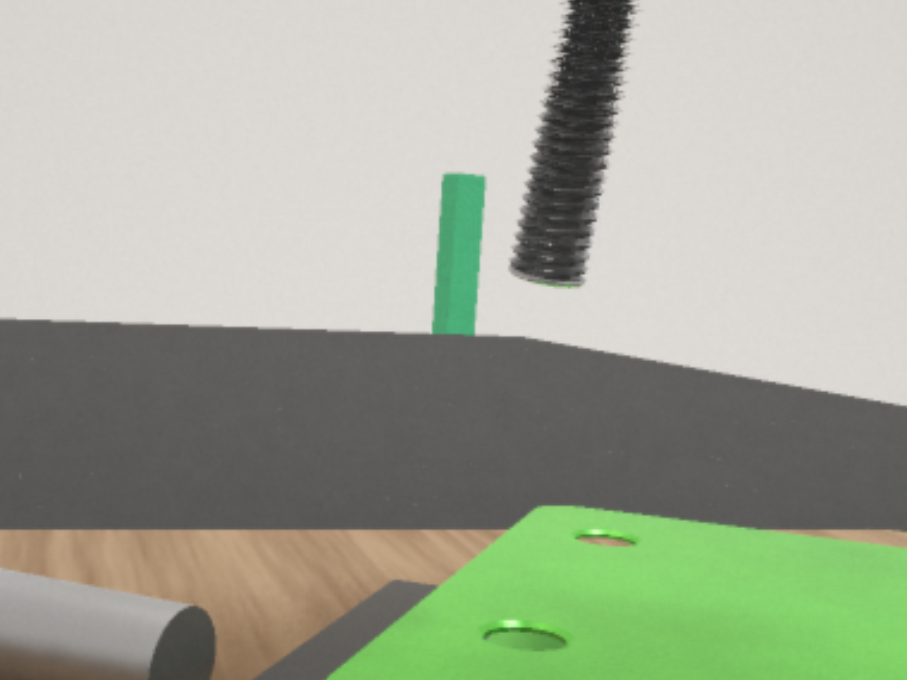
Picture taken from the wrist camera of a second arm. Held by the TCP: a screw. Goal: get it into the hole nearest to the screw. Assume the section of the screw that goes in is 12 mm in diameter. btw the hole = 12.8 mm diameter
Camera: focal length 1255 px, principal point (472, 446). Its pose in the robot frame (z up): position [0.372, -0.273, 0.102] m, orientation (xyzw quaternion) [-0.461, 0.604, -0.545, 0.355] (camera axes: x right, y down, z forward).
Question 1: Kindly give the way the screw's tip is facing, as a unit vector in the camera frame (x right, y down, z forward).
[-0.18, 0.92, 0.34]
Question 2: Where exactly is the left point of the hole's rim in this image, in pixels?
(483, 631)
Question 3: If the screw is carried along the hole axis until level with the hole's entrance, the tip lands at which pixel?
(517, 625)
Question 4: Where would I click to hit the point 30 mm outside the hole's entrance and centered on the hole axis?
(541, 439)
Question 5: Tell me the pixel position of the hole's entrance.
(525, 634)
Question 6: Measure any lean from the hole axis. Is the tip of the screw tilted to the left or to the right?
The tip is tilted to the left.
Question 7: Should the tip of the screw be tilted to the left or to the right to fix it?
The tip should be tilted to the right.
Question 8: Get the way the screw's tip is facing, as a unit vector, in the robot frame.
[0.22, 0.04, -0.97]
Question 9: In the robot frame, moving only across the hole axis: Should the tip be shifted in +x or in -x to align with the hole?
-x
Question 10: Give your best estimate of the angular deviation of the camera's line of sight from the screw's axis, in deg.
78°
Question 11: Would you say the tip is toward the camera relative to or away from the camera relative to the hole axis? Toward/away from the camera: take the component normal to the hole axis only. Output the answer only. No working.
Away
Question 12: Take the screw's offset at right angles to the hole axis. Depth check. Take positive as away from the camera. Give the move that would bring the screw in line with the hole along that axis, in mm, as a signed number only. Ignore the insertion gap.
-4.4
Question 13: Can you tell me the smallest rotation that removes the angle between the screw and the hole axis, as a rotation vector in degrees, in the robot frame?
[-2, 13, 0]
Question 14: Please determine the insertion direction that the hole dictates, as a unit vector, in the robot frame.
[0.00, 0.00, -1.00]
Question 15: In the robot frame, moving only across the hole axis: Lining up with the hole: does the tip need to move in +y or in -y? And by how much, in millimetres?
+y, 0.4 mm
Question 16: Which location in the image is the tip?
(545, 277)
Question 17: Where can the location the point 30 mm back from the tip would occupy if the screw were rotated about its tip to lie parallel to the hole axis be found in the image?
(563, 68)
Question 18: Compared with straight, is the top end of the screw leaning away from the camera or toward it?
Toward
